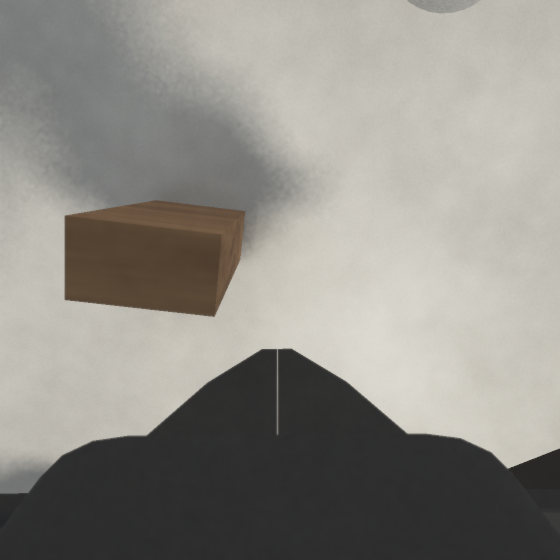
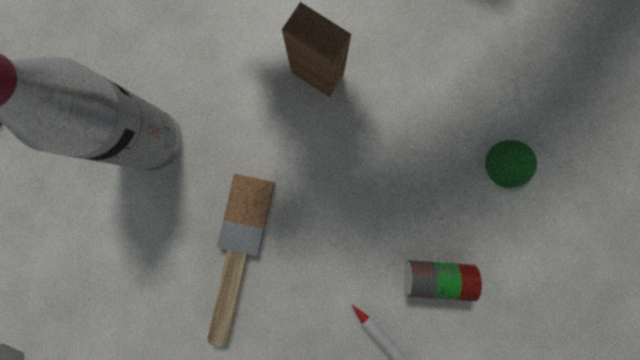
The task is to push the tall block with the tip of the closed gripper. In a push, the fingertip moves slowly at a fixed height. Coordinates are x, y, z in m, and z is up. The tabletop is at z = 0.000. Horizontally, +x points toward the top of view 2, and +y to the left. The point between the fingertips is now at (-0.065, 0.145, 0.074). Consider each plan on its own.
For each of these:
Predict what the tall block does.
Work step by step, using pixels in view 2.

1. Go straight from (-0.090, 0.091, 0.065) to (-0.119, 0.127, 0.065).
Center of mass: (317, 56)
Path: (359, 14) to (315, 48)
The push is 0.065 m up, and the edge of the base is 0.014 m past the center of mass.
Tipping takes table friction over about 0.2, and most tables have more.
Answer: It starts to tip over.

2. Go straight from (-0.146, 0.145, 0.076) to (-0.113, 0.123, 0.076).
Center of mass: (317, 56)
Path: (292, 77) to (319, 35)
The push is 0.076 m up, and the edge of the base is 0.013 m past the center of mass.
Tipping takes table friction over about 0.2, and most tables have more.
Answer: It starts to tip over.
